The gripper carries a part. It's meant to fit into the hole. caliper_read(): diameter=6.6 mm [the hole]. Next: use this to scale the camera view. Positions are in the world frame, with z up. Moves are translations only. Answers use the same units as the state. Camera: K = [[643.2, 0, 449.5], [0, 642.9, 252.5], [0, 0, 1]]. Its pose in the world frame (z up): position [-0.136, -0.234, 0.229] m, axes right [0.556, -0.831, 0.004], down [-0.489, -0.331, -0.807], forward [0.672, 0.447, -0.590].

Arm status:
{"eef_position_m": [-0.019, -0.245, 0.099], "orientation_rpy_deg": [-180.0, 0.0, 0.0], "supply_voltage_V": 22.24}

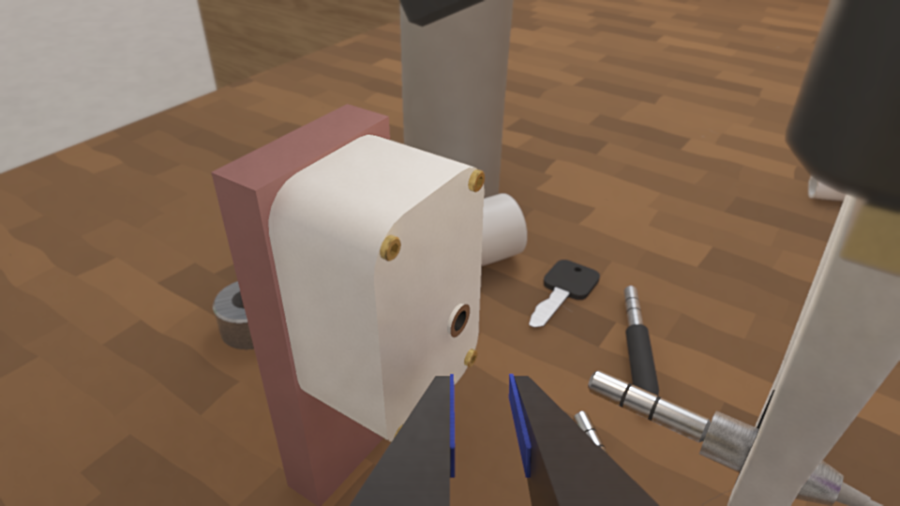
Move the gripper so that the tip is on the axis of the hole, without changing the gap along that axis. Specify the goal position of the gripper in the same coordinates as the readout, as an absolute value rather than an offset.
[-0.018, -0.245, 0.098]
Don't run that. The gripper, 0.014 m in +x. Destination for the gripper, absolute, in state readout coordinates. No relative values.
[-0.005, -0.245, 0.099]
